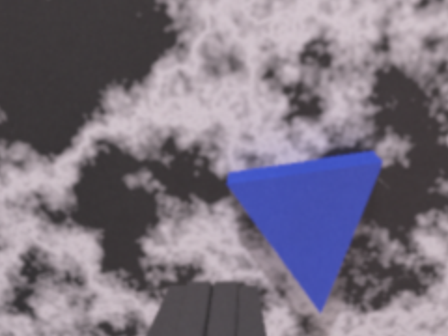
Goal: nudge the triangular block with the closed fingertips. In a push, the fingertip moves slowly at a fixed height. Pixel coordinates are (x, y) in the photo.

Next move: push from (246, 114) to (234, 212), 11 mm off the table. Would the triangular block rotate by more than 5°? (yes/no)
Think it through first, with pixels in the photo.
In the photo, it goes mostly down.
The center of mass is at (307, 216).
The push's line passes left of the center of mass.
Pushing down, left of the center of mass, turns it counterclockwise.
Answer: yes
